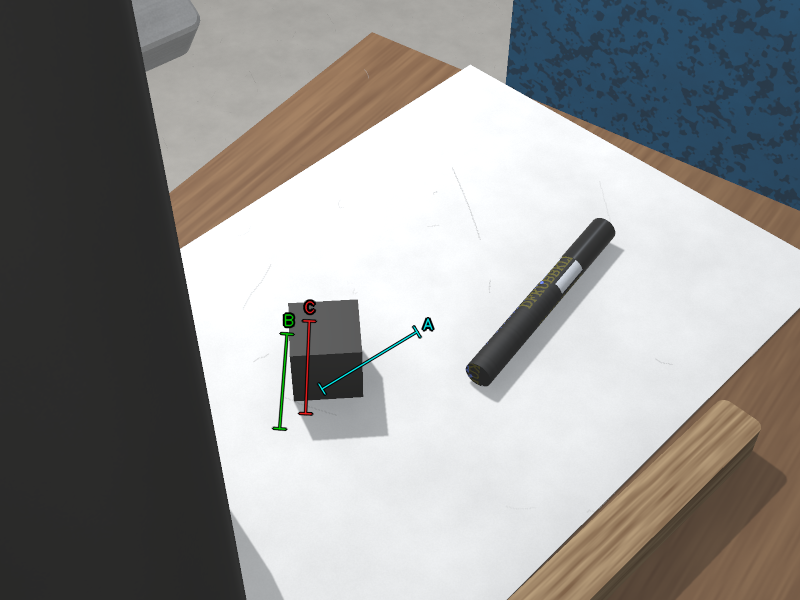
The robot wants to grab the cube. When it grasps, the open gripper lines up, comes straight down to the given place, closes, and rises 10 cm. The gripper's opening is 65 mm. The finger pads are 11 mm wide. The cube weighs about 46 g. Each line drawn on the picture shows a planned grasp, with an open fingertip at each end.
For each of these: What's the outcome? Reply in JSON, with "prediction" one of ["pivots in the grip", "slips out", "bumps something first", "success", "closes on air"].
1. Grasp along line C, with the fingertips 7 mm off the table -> {"prediction": "success"}
